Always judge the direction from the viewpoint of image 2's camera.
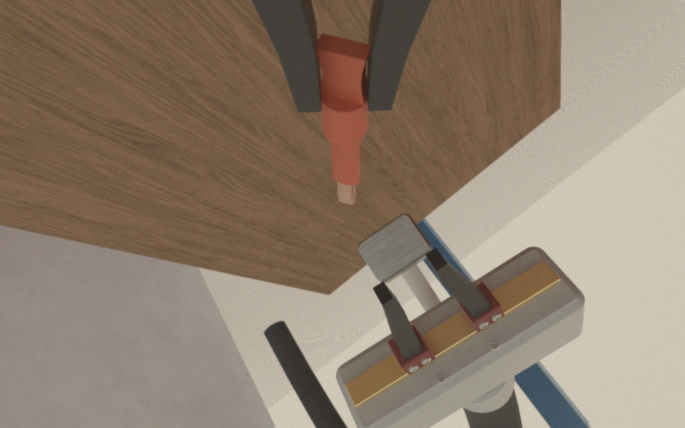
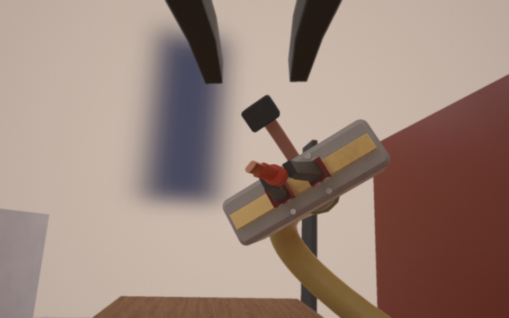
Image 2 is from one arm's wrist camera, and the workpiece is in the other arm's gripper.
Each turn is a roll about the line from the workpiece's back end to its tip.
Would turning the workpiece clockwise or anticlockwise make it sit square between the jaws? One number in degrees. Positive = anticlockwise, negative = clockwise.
-19.0
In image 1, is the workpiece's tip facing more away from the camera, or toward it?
Away
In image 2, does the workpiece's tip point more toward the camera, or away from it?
Toward
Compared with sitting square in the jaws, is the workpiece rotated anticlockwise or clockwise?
Anticlockwise
